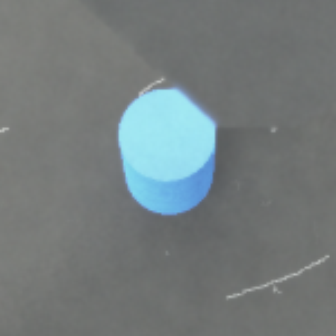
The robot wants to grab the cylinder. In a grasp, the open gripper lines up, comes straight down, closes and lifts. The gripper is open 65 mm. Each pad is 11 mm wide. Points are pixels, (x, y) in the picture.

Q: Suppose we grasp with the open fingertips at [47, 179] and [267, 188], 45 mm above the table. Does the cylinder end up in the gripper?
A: No
